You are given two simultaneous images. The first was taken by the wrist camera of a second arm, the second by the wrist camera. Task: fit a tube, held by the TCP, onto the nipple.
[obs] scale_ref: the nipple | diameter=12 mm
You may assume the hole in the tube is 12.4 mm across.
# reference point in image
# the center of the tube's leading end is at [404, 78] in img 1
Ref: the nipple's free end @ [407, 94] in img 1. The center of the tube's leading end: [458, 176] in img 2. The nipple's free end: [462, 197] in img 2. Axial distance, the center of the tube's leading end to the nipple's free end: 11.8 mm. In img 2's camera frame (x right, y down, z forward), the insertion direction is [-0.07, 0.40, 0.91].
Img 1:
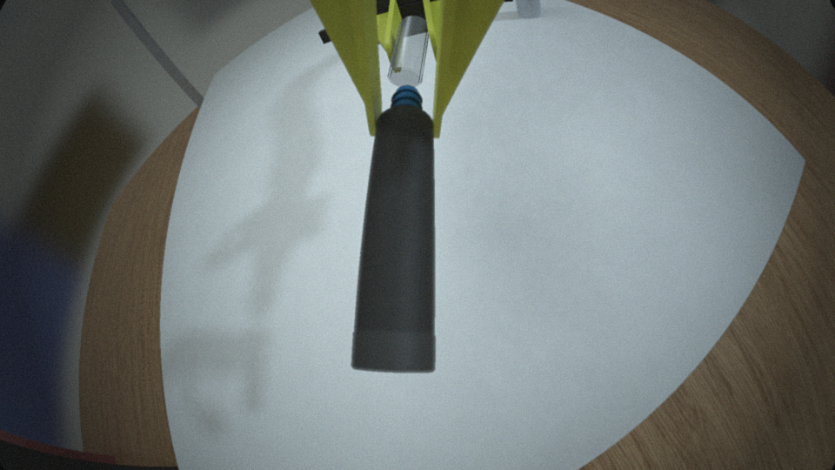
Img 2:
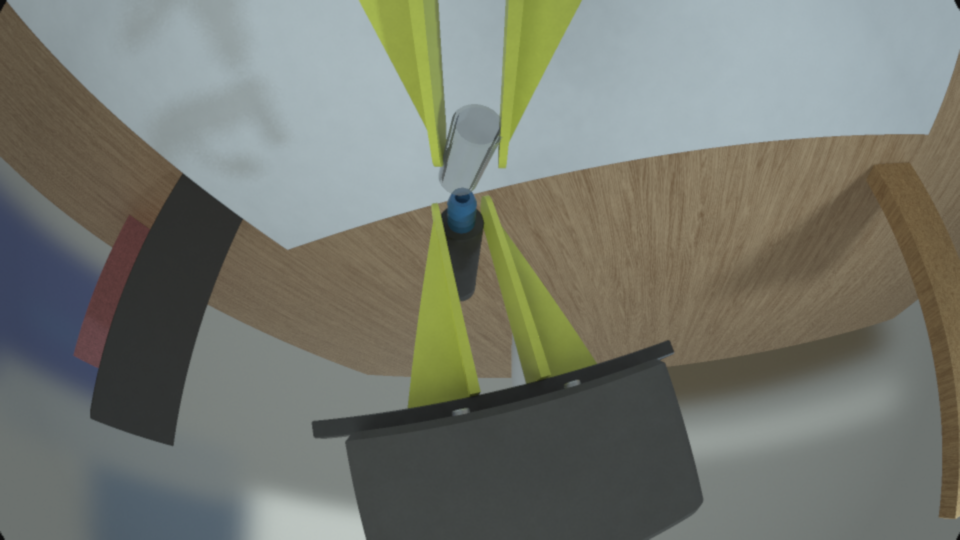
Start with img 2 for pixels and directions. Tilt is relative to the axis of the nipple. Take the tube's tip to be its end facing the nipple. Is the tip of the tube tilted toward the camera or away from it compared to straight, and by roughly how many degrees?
Away from the camera, 14°

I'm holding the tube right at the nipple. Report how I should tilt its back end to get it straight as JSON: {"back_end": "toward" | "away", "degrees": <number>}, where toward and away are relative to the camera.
{"back_end": "away", "degrees": 14}

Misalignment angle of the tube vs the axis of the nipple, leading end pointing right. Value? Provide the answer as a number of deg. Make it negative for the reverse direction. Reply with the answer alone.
-8

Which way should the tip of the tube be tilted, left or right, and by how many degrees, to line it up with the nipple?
Right, 8 degrees
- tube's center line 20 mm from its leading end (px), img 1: [410, 46]
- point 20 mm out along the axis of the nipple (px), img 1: [409, 67]
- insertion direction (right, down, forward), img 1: [-0.02, 0.91, -0.41]
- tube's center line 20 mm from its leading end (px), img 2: [468, 149]
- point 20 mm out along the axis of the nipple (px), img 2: [463, 162]
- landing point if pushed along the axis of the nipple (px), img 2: [458, 196]
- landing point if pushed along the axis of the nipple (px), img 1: [403, 95]

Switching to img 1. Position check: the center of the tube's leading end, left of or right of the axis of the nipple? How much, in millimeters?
1 mm left

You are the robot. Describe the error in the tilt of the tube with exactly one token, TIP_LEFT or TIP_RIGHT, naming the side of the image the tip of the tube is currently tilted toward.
TIP_LEFT

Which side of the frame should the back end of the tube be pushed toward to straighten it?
Left

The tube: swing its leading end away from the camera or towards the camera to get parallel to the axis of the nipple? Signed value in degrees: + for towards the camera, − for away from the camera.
16

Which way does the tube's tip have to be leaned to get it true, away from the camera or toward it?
Toward
